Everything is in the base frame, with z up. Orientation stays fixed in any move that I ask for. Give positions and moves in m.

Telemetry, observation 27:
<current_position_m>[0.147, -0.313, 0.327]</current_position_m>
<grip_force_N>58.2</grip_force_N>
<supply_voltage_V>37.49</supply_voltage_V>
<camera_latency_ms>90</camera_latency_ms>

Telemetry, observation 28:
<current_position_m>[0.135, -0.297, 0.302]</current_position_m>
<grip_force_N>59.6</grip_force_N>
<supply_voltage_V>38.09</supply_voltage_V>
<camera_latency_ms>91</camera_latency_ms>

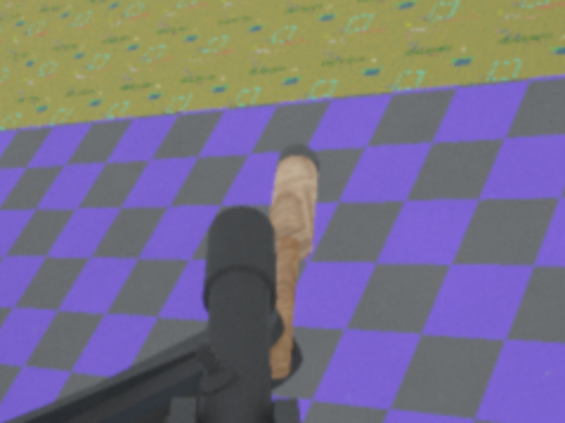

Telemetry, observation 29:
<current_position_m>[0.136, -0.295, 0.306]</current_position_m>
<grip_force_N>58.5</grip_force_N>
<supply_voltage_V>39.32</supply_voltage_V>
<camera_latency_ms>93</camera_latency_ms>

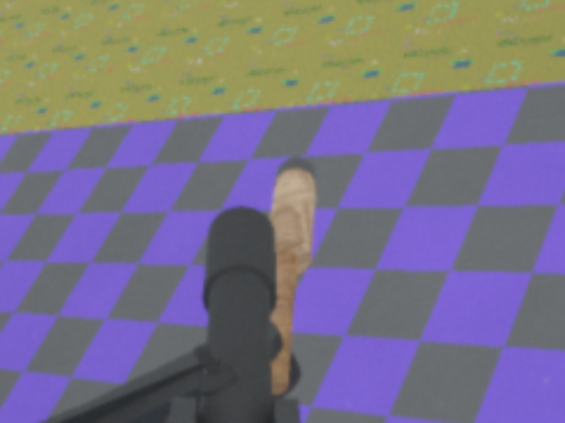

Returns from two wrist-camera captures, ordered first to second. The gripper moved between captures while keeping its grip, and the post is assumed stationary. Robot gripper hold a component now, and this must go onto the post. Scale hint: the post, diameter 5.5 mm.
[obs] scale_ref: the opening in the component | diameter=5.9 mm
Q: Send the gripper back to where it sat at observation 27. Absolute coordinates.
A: [0.147, -0.313, 0.327]
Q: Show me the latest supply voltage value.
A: 39.32 V
